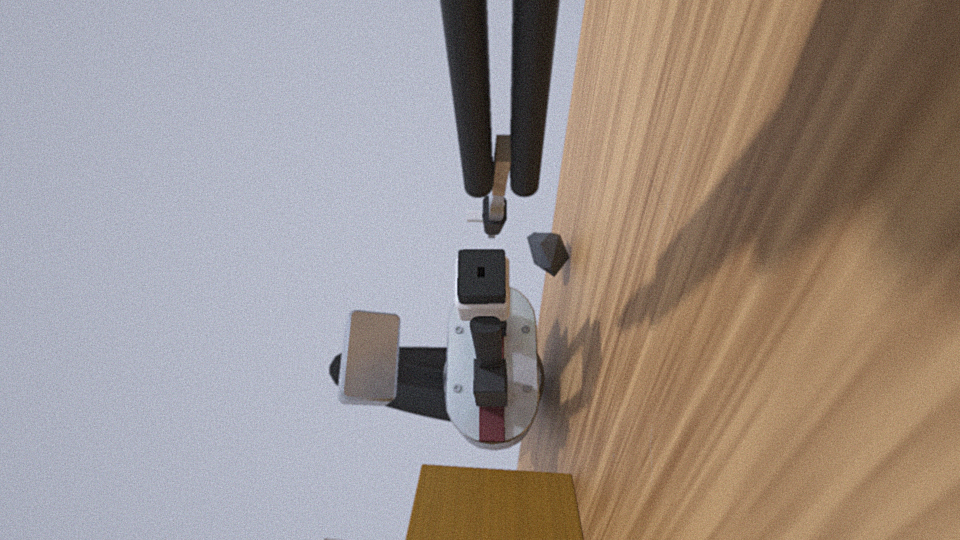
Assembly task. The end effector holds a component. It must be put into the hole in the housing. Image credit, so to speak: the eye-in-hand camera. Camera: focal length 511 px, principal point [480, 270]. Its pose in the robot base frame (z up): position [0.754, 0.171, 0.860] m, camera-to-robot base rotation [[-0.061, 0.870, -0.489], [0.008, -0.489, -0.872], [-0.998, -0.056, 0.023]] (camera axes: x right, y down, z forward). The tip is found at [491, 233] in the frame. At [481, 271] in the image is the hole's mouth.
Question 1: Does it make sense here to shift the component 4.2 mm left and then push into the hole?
No. Swing the component's back end 4° left and 7° farther from the camera, pivoting on its tip. Then make that move, and slide it straight in.
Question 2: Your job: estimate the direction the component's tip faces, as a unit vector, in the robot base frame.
[-0.22, -0.97, 0.03]
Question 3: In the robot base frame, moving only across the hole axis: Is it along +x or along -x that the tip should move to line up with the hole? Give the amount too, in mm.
+x, 0.4 mm
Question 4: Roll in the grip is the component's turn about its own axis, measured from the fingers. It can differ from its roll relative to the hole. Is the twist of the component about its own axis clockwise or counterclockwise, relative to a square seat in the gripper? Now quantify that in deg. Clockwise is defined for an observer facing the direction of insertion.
0°
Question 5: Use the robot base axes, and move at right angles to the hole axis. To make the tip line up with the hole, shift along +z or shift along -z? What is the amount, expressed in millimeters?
+z, 4.1 mm
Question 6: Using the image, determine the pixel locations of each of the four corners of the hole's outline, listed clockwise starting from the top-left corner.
[477, 266], [485, 266], [485, 277], [477, 277]
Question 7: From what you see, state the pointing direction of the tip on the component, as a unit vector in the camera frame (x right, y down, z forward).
[-0.03, 0.28, 0.96]
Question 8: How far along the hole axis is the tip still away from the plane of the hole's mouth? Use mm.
28.5 mm
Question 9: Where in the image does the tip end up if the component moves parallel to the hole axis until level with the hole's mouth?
[493, 271]
